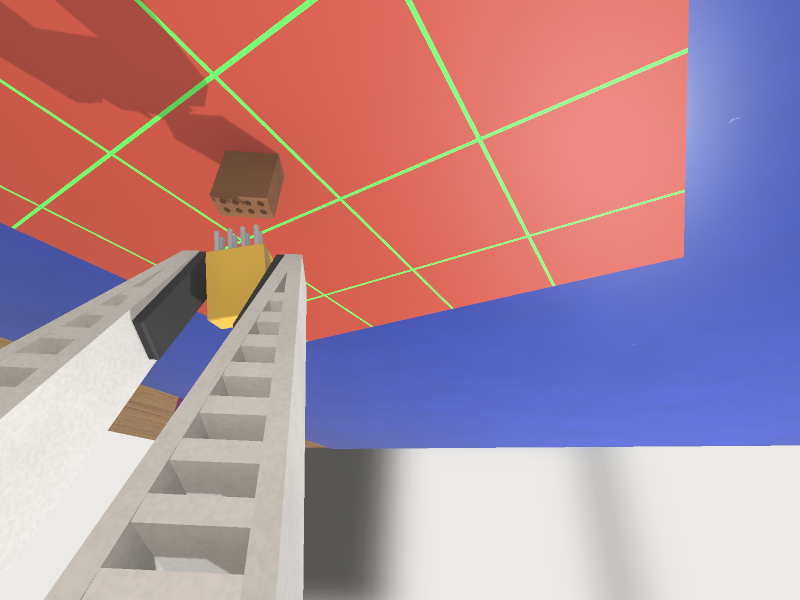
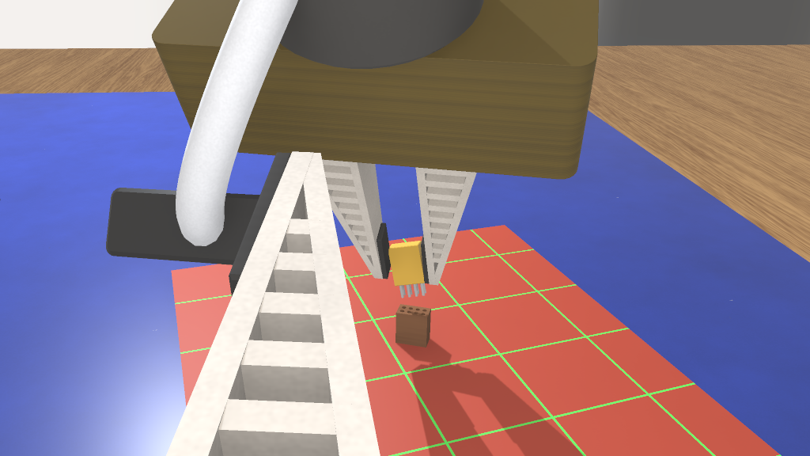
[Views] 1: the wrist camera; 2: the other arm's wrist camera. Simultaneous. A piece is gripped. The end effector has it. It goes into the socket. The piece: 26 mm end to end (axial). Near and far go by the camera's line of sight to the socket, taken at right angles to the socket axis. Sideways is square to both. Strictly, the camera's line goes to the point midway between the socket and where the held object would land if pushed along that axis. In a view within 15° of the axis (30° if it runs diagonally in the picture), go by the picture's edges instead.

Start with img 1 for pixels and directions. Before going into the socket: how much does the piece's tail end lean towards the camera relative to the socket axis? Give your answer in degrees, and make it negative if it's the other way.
-1

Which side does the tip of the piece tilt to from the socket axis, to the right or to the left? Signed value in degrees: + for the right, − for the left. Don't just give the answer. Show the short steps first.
Tip at (238, 232)
20 mm back along its center line: (242, 298)
If it were straight, that would be at (220, 295)
The difference has a component of 23.0 px to the right
At about 4.2 px/mm, that's 23.0 / 4.2 = 5.5 mm
Its tail end leans asin(5.5 / 20) = 16° that way, so its tip points to the left
So: -16

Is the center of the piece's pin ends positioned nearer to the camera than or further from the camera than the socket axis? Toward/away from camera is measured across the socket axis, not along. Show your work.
Img 1: tip at (238, 232), socket at (242, 207)
Img 2: tip at (413, 295), socket at (413, 310)
Let g be the gap along the axis, d the offset away from img 1's camera, and s the offset to the right in img 1
s ≈ 0.8 mm
In img 1 it looks 6.9 mm out along the axis: 0.8 g + 0.6 d = 6.9
In img 2 it looks -0.1 mm across the axis (right is positive): 0.62 d - 0.78 s = -0.1
Solving: g = 8.0 mm, d = 0.8 mm
So: Further

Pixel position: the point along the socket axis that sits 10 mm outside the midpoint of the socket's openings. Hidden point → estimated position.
(234, 235)

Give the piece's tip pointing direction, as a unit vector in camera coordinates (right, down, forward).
[-0.19, -0.93, 0.33]

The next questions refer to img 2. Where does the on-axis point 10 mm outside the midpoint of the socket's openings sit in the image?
(414, 292)

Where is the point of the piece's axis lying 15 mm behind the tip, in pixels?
(408, 266)

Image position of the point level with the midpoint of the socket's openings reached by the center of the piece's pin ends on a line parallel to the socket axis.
(413, 309)

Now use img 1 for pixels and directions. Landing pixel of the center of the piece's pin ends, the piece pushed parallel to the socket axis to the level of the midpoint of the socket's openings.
(245, 209)

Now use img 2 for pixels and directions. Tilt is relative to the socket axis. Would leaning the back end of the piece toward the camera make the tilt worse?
No

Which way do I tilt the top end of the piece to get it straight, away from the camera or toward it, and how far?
Toward the camera, 11 degrees

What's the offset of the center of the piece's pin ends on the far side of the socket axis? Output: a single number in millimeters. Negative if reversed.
1.2

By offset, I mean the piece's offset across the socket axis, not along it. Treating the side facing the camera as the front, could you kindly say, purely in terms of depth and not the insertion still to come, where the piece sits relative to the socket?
Behind it
